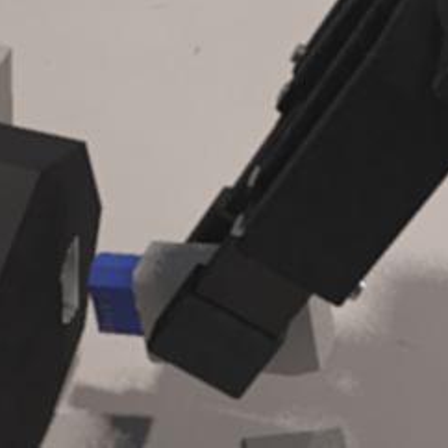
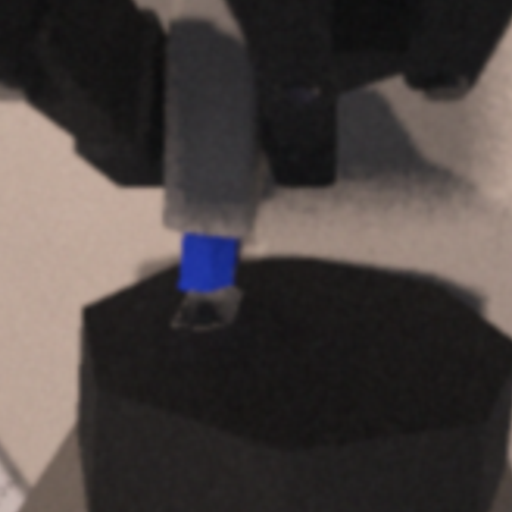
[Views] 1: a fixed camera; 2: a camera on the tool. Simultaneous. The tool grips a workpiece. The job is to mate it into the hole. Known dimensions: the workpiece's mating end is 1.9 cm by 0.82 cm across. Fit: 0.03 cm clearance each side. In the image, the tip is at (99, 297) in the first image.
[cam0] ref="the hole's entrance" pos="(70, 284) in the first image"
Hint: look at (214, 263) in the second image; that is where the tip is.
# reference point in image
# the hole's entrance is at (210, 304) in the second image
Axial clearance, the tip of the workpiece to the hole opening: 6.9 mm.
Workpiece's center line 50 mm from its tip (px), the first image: (316, 315)
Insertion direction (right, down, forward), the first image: [-0.96, -0.19, 0.22]
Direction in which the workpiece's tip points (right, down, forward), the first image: [-0.94, -0.02, 0.33]
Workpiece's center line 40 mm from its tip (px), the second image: (226, 43)
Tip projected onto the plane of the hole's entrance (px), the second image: (212, 301)
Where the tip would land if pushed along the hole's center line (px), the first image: (70, 290)
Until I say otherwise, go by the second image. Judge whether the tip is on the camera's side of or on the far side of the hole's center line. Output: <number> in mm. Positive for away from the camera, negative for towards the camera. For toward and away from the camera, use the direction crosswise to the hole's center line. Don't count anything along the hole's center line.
2
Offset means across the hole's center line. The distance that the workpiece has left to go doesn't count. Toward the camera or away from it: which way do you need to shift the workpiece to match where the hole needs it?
Toward
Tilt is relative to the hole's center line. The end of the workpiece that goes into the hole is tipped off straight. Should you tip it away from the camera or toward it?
toward
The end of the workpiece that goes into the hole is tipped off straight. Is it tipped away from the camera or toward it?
away
